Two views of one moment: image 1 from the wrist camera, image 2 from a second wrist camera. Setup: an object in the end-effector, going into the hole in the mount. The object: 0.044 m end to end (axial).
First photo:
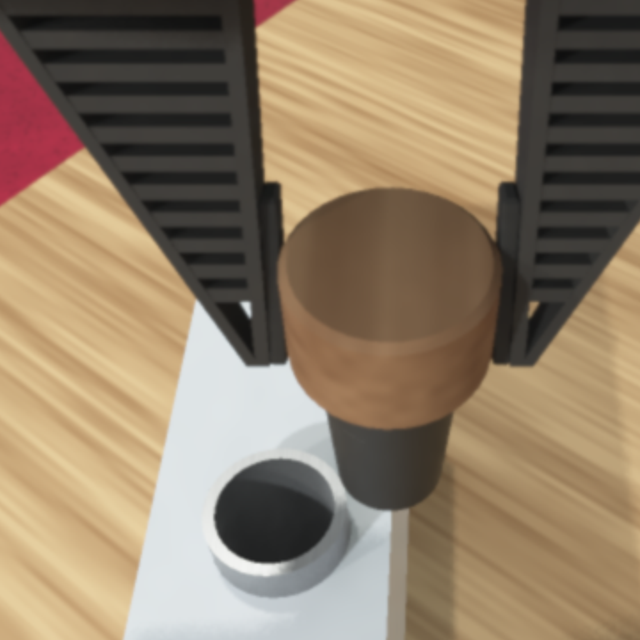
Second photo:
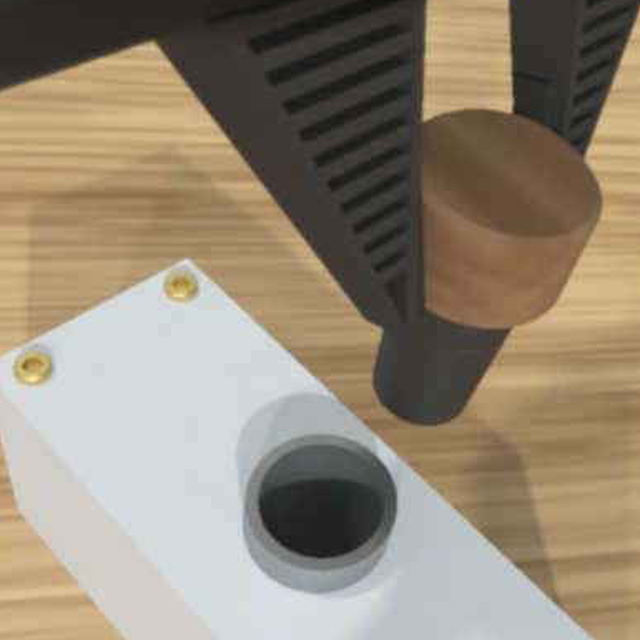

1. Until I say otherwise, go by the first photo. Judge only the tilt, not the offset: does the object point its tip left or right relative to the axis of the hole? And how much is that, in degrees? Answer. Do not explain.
2.7 deg left
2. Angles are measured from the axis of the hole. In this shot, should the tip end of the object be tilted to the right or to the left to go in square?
It should be tilted to the right.
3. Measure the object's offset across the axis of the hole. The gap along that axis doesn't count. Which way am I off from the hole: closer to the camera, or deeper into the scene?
Closer to the camera.
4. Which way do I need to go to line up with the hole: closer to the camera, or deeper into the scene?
Deeper into the scene.
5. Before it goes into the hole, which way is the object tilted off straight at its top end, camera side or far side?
Camera side
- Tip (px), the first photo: [389, 464]
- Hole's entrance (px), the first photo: [274, 509]
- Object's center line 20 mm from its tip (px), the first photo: [389, 385]
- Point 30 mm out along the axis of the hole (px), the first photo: [242, 391]
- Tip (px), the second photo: [421, 384]
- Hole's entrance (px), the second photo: [322, 498]
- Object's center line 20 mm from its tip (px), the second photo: [455, 298]
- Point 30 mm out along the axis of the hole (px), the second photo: [344, 380]
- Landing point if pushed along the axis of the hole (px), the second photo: [408, 428]
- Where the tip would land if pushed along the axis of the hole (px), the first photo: [394, 508]
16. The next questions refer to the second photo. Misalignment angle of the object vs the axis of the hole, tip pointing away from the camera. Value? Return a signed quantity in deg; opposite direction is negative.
-1.4
